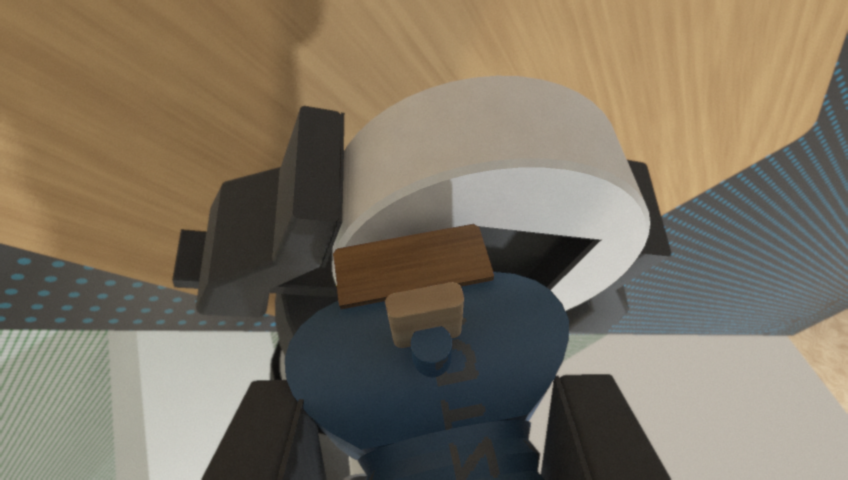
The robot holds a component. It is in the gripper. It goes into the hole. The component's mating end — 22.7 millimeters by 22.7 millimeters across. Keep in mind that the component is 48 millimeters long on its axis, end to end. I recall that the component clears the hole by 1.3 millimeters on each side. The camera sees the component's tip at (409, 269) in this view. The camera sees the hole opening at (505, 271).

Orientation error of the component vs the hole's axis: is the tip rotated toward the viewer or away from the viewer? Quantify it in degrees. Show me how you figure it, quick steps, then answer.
Tip at (409, 269)
30 mm back along its center line: (447, 451)
If it were straight, that would be at (426, 453)
The difference has a component of 2.0 px away from the viewer
At about 1.66 px/mm, that's 2.0 / 1.66 = 1.2 mm
Its rear end leans asin(1.2 / 30) = 2° that way, so its tip points toward the viewer
So: 2° toward
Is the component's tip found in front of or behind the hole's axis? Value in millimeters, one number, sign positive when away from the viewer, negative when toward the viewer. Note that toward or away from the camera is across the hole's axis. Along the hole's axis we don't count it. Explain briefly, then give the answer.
Tip at (409, 269), hole at (505, 271)
Gap along the axis ≈ 3.6 mm
Pushed straight in, it lands at (407, 251)
Its miss has a component of 34.3 px toward the viewer
Scale that way ≈ 2.78 px/mm
Offset = 34.3 / 2.78 = 12.3 mm
So: -12.3
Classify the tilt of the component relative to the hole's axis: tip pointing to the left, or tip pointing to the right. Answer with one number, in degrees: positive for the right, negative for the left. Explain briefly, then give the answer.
Tip at (409, 269)
30 mm back along its center line: (447, 451)
If it were straight, that would be at (426, 453)
The difference has a component of 19.9 px to the right
At about 7.08 px/mm, that's 19.9 / 7.08 = 2.8 mm
Its rear end leans asin(2.8 / 30) = 5° that way, so its tip points to the left
So: -5
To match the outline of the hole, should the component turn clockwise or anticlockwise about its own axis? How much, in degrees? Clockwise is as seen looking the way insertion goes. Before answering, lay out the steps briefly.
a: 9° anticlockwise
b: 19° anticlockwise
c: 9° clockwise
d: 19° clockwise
Across its tip, its midline runs from (347, 281) to (470, 258)
Matched to the hole, that would run from (347, 270) to (466, 268)
So it's rolled about 19° anticlockwise
So: d
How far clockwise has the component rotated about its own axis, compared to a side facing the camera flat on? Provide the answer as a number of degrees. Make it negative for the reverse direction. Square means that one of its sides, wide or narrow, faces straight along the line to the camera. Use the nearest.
3
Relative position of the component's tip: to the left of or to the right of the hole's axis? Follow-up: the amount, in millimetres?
17.1 mm left
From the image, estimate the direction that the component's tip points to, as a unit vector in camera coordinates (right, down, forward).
[-0.19, -0.83, 0.53]
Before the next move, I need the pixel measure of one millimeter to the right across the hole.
5.2
